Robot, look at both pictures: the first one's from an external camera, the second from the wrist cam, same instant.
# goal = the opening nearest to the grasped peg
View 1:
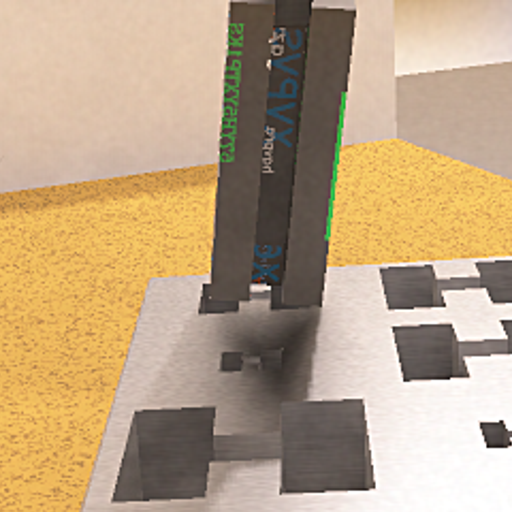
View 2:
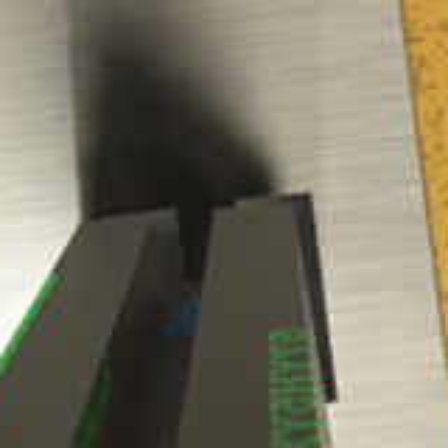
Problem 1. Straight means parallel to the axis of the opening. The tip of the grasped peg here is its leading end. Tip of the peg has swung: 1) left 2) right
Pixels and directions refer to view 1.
1
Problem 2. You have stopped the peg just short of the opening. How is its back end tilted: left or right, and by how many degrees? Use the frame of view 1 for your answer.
Right, 8°
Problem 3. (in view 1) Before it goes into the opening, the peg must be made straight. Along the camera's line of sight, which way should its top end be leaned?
Away from the camera
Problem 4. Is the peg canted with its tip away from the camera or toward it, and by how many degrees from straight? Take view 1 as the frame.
Tip away from the camera, 11°
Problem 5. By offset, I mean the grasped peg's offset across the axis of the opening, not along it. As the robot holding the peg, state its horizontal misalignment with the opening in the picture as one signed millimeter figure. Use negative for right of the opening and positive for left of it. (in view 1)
-3.6 mm
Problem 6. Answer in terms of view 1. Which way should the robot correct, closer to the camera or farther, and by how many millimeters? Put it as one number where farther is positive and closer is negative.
+1.1 mm
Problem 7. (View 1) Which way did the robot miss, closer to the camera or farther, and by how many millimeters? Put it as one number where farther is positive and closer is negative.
-1.1 mm
